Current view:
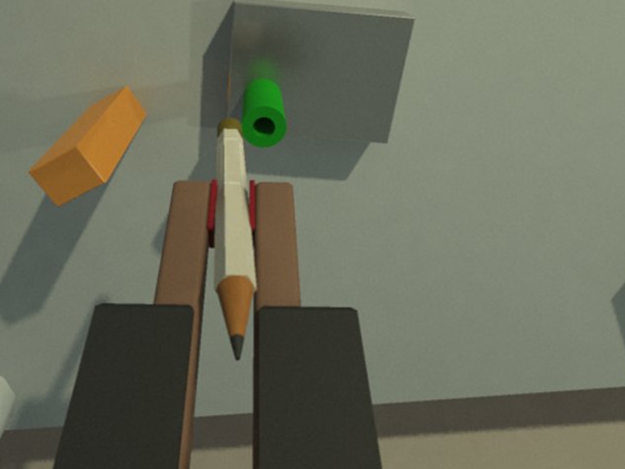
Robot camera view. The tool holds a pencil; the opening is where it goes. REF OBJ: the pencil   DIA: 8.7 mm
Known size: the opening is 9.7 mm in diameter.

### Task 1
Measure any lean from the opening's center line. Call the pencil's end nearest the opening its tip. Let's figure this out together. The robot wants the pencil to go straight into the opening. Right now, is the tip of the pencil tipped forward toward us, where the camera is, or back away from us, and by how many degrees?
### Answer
Forward toward us, 2 degrees.

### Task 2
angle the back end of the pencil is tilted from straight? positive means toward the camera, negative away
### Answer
-2°

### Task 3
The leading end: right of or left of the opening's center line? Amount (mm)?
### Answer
13.4 mm left

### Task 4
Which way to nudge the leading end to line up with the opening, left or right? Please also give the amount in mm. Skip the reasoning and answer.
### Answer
13.4 mm right

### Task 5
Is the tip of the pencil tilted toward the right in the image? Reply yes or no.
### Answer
no

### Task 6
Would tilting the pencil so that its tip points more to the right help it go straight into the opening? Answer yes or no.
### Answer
yes

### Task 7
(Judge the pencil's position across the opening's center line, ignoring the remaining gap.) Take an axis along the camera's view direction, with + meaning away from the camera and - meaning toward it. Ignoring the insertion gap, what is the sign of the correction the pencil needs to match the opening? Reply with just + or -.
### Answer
+
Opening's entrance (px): (263, 127)
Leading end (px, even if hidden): (229, 127)
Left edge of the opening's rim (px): (252, 127)
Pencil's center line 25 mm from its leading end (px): (230, 163)
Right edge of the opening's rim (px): (275, 127)
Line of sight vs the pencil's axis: 26°
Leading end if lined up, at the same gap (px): (265, 157)
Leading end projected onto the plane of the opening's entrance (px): (232, 100)
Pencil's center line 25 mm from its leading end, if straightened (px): (225, 161)
